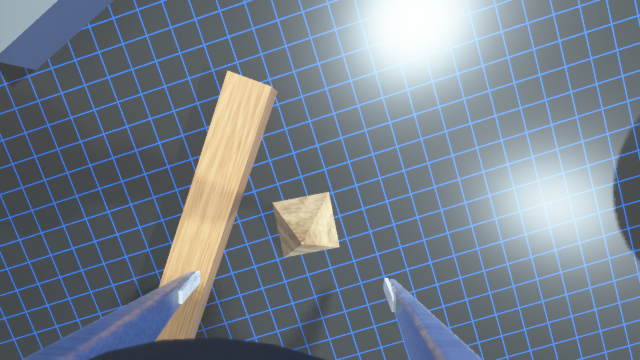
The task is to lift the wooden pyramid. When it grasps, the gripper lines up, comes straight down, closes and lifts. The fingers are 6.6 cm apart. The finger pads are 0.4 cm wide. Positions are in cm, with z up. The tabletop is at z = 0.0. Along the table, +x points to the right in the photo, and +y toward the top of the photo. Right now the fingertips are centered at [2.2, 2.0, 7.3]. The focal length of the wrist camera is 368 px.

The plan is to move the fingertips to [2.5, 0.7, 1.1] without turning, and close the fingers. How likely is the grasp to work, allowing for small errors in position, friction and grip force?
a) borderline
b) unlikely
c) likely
b

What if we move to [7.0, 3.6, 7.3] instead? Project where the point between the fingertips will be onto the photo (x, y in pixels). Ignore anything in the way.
[425, 237]

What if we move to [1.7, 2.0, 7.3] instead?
[276, 279]

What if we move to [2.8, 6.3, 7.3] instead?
[306, 159]

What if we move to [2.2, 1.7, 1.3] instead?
[302, 238]

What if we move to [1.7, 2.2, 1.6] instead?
[291, 230]

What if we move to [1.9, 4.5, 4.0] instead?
[289, 193]

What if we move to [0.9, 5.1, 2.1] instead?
[274, 176]
